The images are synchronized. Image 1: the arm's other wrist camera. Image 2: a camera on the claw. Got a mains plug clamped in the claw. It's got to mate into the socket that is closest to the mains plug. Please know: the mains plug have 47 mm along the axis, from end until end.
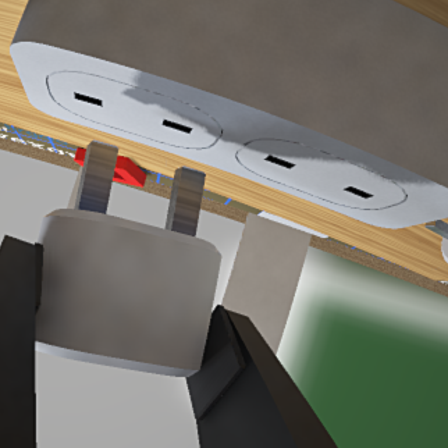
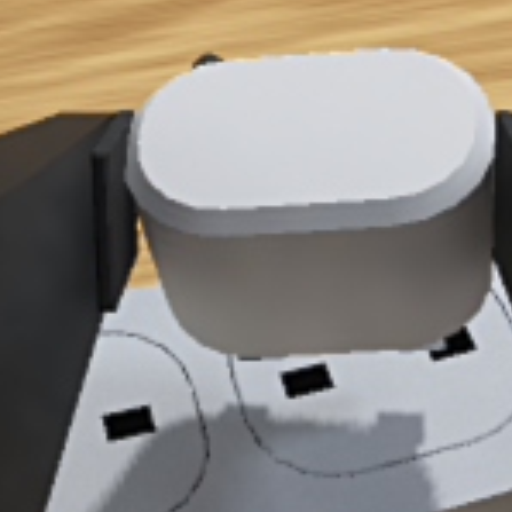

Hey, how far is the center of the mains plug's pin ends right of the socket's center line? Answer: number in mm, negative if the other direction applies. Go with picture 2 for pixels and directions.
-5.5
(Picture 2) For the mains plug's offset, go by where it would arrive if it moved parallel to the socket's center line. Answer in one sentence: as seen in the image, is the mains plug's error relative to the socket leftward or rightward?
Its error is leftward.
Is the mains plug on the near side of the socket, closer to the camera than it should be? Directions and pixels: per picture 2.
Yes
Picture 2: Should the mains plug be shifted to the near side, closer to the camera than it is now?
No
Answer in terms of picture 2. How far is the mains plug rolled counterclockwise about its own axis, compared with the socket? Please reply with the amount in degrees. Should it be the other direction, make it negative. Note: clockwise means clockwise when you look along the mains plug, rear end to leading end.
-17
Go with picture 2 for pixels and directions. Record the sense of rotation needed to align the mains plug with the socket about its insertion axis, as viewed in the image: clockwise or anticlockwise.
anticlockwise
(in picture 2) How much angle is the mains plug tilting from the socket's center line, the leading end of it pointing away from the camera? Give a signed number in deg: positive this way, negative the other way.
4
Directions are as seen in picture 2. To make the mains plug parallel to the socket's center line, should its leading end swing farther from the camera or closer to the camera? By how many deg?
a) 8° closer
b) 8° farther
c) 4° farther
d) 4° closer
d
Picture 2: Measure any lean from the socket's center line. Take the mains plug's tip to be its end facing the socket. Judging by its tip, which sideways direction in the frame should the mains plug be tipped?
Left
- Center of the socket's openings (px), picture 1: (132, 112)
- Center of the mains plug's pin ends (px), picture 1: (148, 157)
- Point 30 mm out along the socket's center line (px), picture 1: (94, 232)
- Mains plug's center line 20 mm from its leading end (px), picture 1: (132, 242)
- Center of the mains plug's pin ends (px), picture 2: (341, 345)
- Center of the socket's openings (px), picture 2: (379, 361)
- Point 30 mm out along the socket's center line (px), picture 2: (387, 231)
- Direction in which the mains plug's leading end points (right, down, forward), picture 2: [0.10, 0.65, 0.75]
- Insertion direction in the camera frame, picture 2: [0.00, 0.70, 0.71]
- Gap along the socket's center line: 9.9 mm
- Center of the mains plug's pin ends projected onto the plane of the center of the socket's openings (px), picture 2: (340, 384)
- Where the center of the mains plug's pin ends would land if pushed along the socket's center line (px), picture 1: (160, 118)
